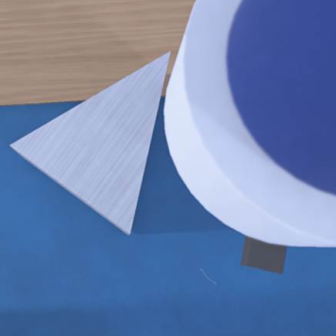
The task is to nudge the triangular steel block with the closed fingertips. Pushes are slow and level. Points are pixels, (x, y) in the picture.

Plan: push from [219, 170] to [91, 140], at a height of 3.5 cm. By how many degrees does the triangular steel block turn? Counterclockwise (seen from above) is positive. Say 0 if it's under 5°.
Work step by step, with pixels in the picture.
In the picture, it goes mostly left.
The center of mass is at [104, 148]. Projected to the push's height, it's at [104, 143].
The push's line passes through the center of mass.
Pushing left, through the center of mass, slides it with almost no turn.
Answer: 0
